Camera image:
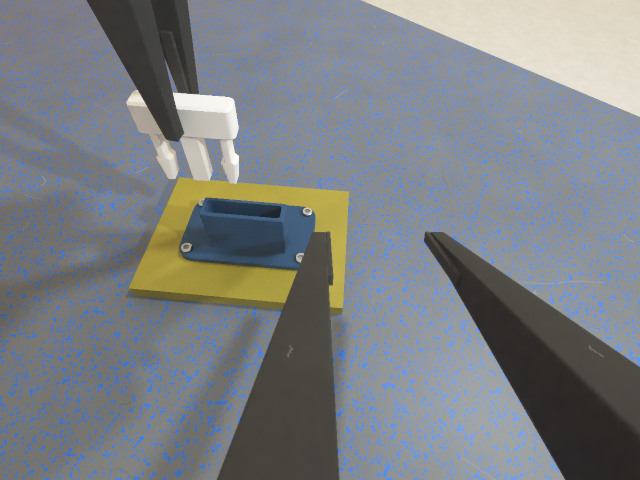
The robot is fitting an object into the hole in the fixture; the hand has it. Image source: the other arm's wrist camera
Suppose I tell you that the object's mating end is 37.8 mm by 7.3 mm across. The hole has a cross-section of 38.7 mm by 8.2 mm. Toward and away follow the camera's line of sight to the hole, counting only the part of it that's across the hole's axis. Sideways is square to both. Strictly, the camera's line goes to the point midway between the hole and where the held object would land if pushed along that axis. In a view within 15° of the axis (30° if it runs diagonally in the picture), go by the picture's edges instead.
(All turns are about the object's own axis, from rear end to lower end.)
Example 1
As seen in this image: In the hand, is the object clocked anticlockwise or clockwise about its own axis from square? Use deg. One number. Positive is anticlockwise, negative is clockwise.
6.9

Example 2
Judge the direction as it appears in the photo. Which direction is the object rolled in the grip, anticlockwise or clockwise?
anticlockwise

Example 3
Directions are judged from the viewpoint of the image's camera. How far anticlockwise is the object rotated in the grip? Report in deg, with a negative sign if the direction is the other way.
6.9

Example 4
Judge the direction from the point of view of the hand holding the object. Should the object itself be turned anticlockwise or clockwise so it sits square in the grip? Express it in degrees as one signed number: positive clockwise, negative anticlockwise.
6.9
